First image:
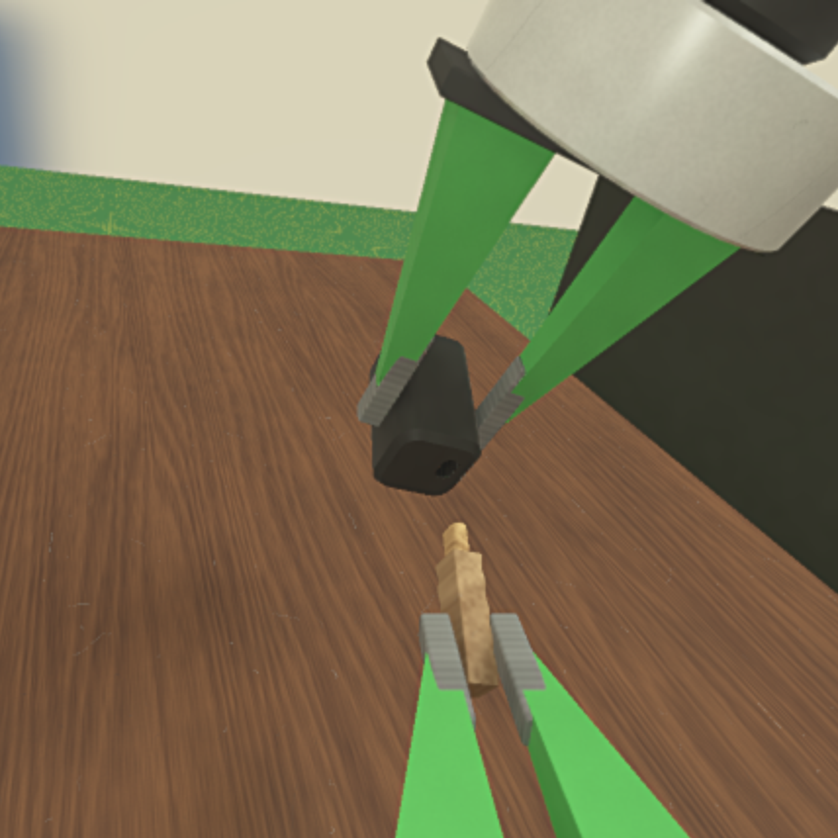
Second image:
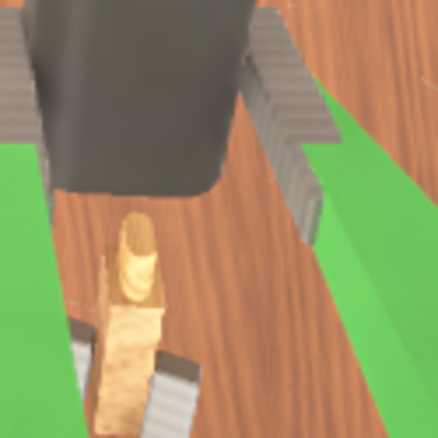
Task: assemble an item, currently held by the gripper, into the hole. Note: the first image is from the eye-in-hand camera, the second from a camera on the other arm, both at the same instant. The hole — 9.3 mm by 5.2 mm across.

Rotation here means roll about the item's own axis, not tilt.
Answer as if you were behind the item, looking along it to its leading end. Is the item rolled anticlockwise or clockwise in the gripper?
clockwise

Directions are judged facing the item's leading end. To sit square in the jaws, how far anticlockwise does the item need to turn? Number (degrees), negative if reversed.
-19

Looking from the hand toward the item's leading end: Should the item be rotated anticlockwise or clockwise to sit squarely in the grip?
anticlockwise
